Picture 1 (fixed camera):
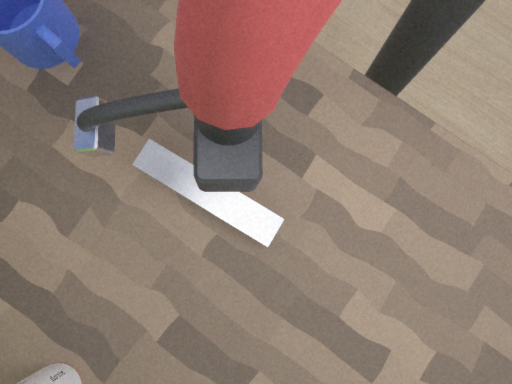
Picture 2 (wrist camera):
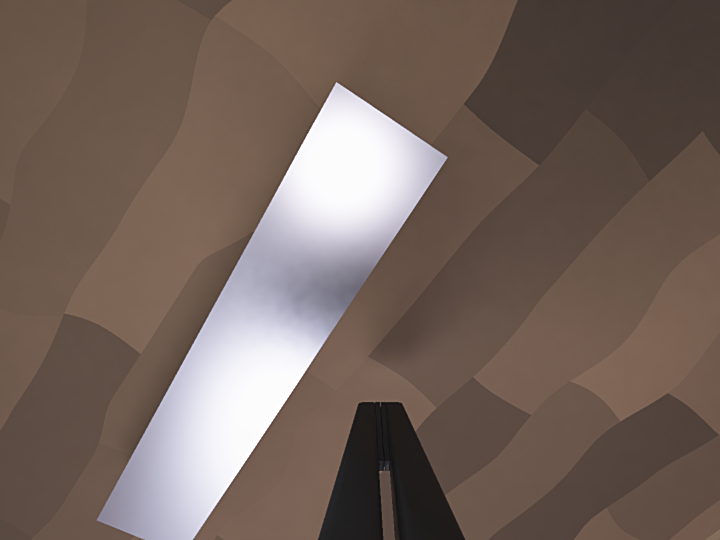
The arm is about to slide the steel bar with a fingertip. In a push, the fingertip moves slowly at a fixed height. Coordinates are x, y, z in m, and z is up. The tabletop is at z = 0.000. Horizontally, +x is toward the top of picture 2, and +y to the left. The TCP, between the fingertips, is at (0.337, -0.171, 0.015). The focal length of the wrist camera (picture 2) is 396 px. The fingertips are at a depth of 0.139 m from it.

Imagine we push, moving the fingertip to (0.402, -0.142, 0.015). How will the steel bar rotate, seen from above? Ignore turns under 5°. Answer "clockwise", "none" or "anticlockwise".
anticlockwise
